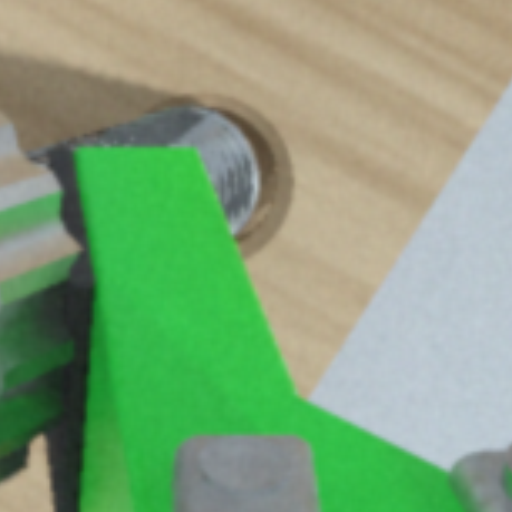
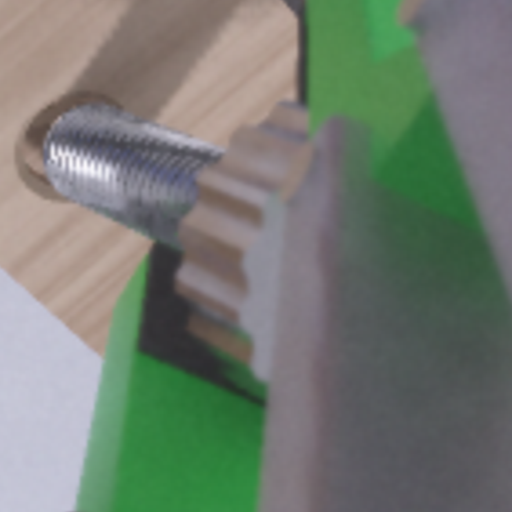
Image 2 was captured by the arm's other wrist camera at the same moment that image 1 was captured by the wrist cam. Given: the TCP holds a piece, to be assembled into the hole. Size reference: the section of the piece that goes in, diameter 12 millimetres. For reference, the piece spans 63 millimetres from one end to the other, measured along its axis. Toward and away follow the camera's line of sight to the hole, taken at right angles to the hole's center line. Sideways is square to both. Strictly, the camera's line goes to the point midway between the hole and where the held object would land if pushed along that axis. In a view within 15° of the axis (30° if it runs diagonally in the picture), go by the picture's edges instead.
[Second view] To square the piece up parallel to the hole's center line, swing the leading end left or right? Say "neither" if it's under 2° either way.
right

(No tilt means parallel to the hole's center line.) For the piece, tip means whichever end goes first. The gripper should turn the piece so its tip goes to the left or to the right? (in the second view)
So the tip goes to the right.

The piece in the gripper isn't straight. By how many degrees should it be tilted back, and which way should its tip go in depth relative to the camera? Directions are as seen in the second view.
11.5°, tip toward the camera
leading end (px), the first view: (192, 178)
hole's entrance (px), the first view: (201, 182)
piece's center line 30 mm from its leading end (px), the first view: (30, 237)
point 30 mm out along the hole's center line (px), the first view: (178, 259)
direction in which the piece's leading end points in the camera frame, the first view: [0.53, -0.19, 0.83]
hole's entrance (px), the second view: (75, 147)
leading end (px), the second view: (87, 152)
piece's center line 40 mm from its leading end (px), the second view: (254, 222)
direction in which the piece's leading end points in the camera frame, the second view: [-0.49, -0.20, 0.85]
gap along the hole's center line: 1.9 mm
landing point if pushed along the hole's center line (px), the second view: (83, 144)
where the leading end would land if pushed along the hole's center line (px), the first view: (193, 173)
